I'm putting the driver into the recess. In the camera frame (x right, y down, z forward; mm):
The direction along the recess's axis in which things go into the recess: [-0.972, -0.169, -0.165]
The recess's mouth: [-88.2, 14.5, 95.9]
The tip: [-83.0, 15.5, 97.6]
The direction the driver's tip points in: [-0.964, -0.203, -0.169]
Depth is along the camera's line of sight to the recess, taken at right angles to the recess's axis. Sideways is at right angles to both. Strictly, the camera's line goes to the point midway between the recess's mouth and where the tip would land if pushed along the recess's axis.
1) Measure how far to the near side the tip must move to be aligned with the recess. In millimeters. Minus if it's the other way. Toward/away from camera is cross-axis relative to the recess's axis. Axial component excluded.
0.9
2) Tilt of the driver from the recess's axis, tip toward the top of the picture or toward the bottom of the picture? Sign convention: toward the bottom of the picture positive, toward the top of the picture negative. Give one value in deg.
-2
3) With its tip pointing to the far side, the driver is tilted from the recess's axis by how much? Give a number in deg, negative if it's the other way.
-1
